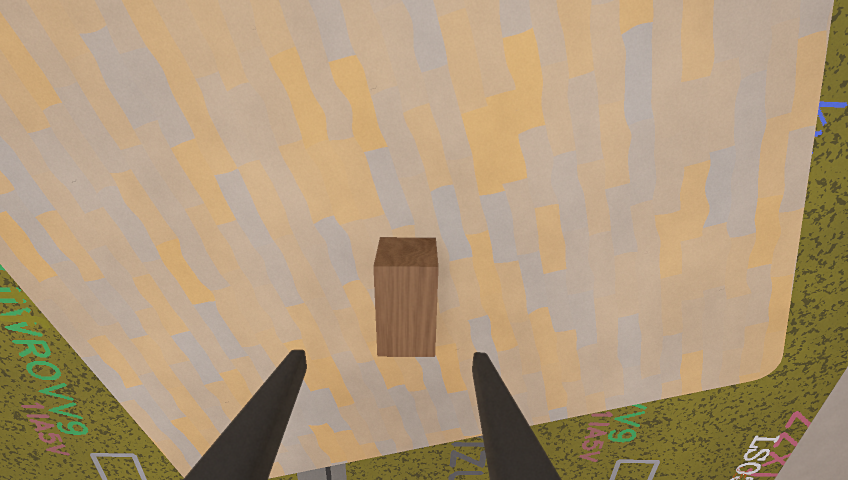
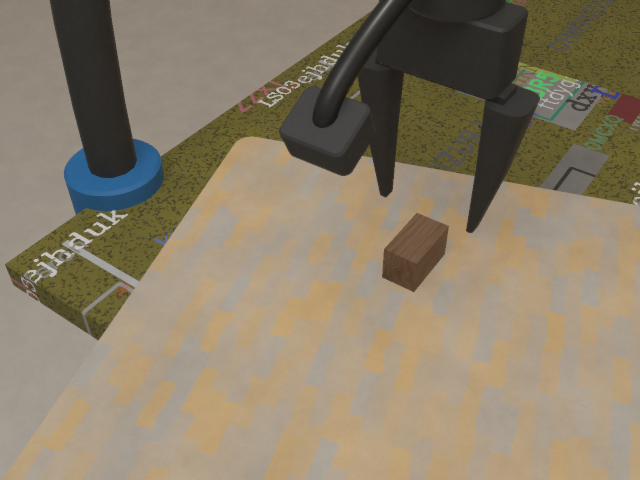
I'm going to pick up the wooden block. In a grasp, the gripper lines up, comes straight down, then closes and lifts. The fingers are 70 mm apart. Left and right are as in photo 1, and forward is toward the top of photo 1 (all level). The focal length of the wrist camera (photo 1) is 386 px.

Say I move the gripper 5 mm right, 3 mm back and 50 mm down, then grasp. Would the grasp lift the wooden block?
Yes.

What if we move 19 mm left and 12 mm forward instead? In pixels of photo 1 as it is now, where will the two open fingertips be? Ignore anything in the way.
[254, 335] and [427, 338]
